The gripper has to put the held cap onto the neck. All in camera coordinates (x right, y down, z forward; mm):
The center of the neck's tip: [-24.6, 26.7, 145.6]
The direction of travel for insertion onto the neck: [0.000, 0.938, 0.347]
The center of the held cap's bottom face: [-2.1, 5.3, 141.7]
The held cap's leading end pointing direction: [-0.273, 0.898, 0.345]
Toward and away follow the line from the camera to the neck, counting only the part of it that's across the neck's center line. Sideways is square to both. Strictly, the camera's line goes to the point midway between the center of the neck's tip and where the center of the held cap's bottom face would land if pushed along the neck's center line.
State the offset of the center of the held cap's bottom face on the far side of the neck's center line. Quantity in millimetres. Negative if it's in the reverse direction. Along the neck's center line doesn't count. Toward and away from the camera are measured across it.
1.4
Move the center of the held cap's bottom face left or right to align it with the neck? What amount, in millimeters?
Left, 22.8 mm
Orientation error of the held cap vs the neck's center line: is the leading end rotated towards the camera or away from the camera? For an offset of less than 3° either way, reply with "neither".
neither
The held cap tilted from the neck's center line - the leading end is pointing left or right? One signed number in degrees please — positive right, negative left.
-15.7
